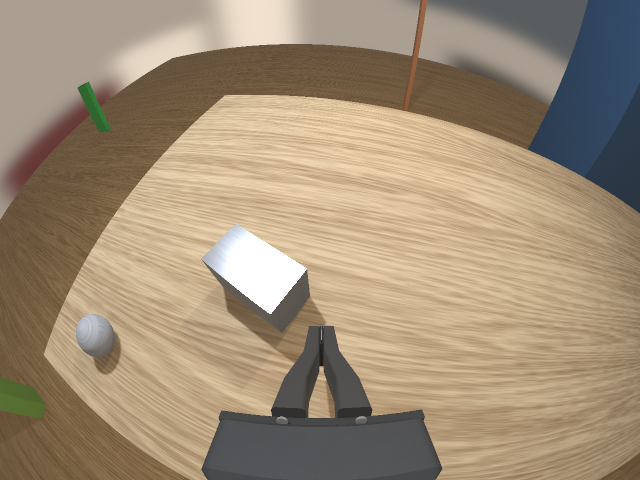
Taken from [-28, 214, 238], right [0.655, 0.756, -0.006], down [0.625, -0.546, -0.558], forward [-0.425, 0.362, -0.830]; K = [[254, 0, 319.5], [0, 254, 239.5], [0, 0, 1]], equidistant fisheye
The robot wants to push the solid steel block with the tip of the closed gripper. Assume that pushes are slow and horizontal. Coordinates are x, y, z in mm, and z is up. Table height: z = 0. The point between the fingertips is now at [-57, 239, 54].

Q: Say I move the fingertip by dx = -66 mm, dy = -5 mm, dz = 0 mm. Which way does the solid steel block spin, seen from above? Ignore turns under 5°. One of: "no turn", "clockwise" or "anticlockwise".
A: no turn
